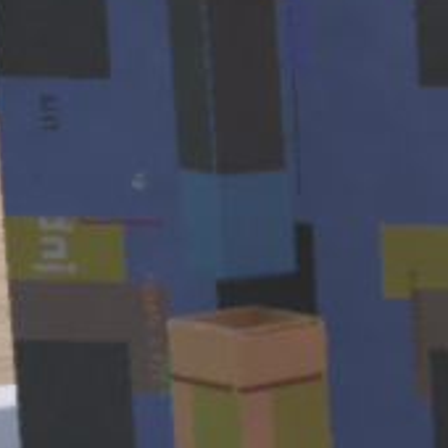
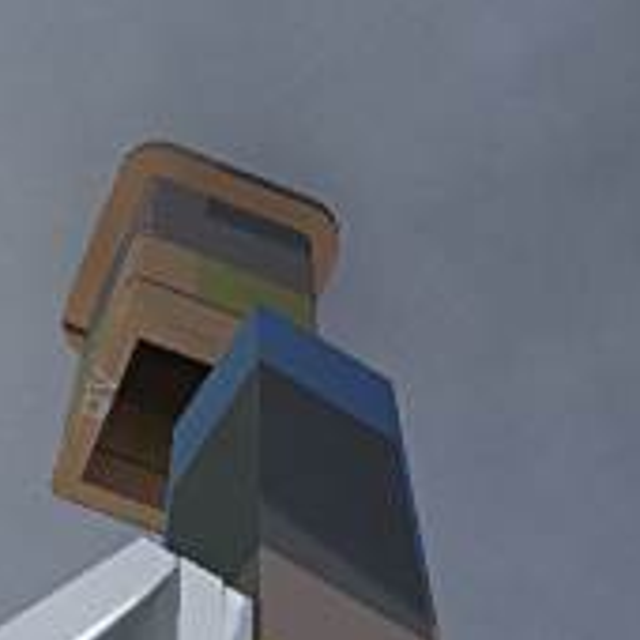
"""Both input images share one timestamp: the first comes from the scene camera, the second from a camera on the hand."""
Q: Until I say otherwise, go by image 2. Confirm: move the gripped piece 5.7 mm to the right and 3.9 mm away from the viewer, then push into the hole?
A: Not yet. That move goes the wrong way. Twist the gripped piece 10 deg anticlockwise, as seen from its back end. Move the gripped piece 5.7 mm to the left and 3.9 mm away from the viewer. Then push it straight in.
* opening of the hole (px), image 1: [245, 318]
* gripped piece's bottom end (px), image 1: [241, 273]
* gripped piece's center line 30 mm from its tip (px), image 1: [223, 15]
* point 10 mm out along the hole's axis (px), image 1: [241, 233]
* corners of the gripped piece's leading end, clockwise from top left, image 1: [193, 273], [255, 266], [289, 274], [226, 281]
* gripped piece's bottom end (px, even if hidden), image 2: [283, 402]
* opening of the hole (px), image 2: [185, 438]
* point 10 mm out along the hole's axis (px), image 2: [179, 497]
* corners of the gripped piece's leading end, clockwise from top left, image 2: [261, 310], [377, 381], [304, 491], [188, 422]
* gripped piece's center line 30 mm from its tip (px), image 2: [290, 595]
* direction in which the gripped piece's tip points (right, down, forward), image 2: [-0.06, -0.28, 0.96]
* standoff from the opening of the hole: 4.1 mm
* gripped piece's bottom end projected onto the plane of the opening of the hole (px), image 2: [282, 380]
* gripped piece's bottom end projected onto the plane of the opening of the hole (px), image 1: [243, 308]
